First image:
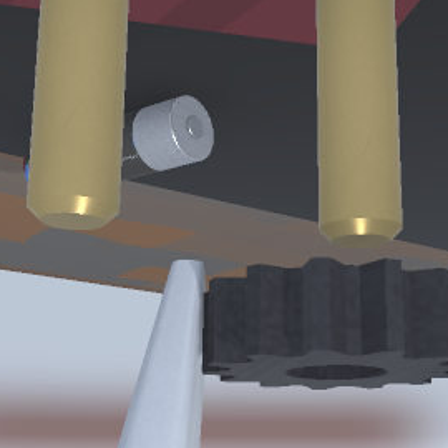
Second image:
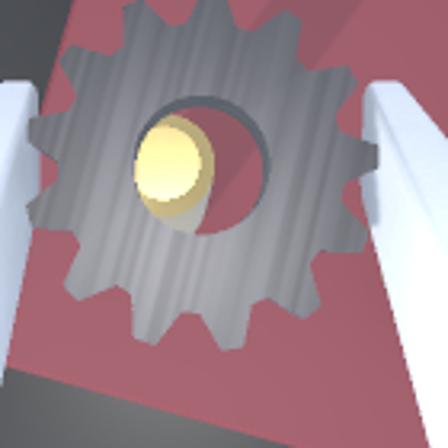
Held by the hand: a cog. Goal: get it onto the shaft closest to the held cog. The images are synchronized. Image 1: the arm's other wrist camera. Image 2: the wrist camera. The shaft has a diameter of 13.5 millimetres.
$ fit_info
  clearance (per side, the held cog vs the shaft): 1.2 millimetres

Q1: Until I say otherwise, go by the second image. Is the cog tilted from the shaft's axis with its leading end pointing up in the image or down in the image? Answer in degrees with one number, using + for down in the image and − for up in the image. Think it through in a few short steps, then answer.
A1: Leading end at (199, 171)
10 mm back along its center line: (200, 165)
If it were straight, that would be at (200, 161)
The difference has a component of 3.9 px down in the image
At about 8.63 px/mm, that's 3.9 / 8.63 = 0.5 mm
Its back end leans asin(0.5 / 10) = 3° that way, so its leading end points up in the image
Final answer: -3
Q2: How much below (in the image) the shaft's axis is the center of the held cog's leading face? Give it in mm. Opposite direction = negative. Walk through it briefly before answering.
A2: Leading end at (199, 171), shaft at (163, 162)
Gap along the axis ≈ 8.9 mm
Pushed straight on, it lands at (198, 178)
Its miss has a component of 15.9 px down in the image
Scale that way ≈ 7.73 px/mm
Offset = 15.9 / 7.73 = 2.1 mm
Final answer: 2.1
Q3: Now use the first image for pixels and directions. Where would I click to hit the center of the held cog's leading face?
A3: (334, 293)
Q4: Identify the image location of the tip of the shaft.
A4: (360, 241)
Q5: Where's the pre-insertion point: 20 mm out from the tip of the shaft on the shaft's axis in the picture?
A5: (363, 365)
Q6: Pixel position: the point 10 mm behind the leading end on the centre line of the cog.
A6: (335, 356)
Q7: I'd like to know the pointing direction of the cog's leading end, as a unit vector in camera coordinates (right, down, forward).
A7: [0.00, -0.96, 0.27]
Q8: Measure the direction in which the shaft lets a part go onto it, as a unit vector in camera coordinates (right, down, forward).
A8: [0.00, -0.97, 0.23]
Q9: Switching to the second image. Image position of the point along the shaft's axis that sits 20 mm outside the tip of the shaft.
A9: (162, 142)
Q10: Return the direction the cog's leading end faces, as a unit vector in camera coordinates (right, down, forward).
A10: [0.00, 0.24, 0.97]
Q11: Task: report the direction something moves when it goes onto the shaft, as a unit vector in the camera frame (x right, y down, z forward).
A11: [0.00, 0.29, 0.96]
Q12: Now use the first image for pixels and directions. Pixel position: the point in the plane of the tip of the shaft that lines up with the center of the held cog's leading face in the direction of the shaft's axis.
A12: (333, 238)
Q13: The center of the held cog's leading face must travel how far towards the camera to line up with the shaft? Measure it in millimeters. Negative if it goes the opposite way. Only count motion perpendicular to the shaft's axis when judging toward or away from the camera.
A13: -2.5
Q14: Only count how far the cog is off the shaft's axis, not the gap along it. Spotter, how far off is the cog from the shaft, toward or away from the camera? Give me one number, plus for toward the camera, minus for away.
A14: +2.5 mm
